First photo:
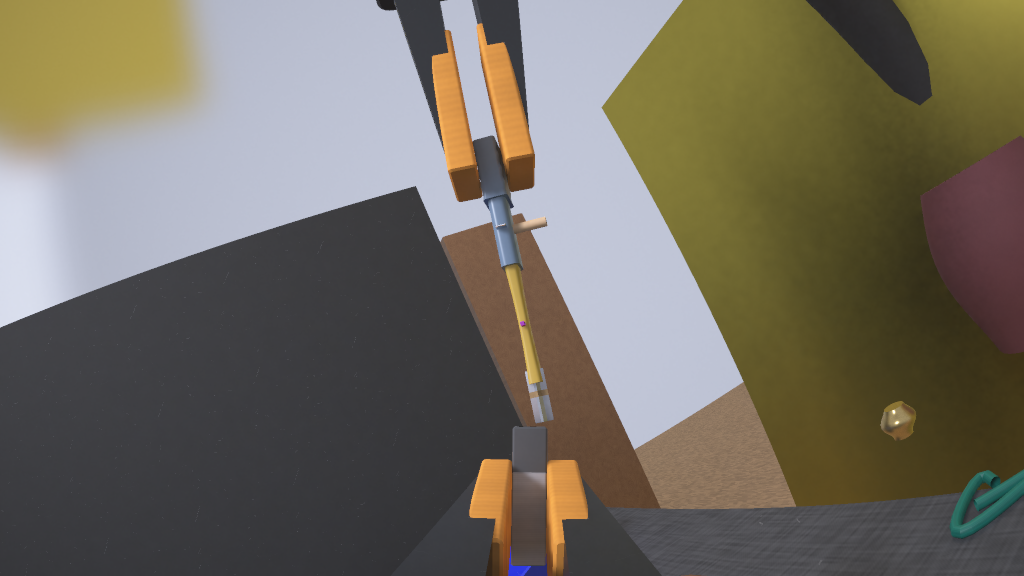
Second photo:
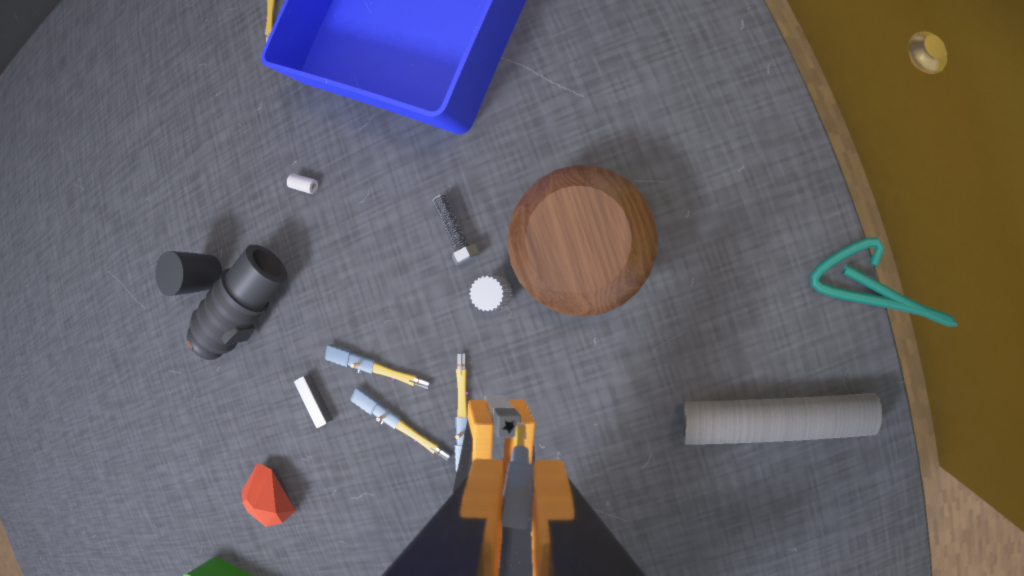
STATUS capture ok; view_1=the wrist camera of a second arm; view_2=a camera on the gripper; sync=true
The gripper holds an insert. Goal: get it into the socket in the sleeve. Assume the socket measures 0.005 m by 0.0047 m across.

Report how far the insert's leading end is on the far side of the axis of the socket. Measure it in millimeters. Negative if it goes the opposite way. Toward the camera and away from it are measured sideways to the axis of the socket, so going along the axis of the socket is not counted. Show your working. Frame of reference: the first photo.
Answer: The first photo: tip at (545, 421), socket at (530, 426)
The second photo: tip at (520, 426), socket at (509, 426)
Let g be the gap along the axis, d the offset away from the first photo's camera, and s the offset to the right in the first photo
s ≈ 3.3 mm
In the first photo it looks 1.2 mm out along the axis: 1.0 g + 0.03 d = 1.2
In the second photo it looks 2.0 mm out along the axis: 0.32 g - 0.77 d + 0.56 s = 2.0
Solving: g = 1.2 mm, d = 0.3 mm
=> 0.3

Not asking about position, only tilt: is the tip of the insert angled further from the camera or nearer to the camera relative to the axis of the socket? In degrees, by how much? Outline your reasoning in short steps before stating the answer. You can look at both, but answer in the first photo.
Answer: If it were straight, the insert would be seen about 89° from end-on
It's seen about 89° from end-on
Its back end leans 89 - 89 = 0°
=> 0°

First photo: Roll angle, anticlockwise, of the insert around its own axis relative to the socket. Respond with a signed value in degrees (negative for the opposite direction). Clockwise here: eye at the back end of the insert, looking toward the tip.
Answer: -8

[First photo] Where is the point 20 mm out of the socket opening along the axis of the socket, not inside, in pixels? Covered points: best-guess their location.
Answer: (530, 335)

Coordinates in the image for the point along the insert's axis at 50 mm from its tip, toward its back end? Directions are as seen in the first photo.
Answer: (500, 208)

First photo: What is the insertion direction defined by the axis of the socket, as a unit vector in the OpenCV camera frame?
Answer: [-0.01, 0.98, -0.22]

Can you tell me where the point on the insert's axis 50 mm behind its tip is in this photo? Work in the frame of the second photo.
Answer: (518, 480)

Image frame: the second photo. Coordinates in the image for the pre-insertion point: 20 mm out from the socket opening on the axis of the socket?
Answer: (522, 444)

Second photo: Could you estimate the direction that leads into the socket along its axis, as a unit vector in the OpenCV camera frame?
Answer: [-0.19, -0.02, 0.98]

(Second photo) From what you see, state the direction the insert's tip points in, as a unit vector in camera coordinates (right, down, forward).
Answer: [0.02, -0.01, 1.00]

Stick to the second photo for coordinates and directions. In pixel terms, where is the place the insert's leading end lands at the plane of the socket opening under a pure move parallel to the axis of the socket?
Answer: (519, 425)

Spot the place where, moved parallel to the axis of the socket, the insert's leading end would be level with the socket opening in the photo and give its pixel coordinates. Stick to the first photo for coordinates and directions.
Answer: (545, 426)
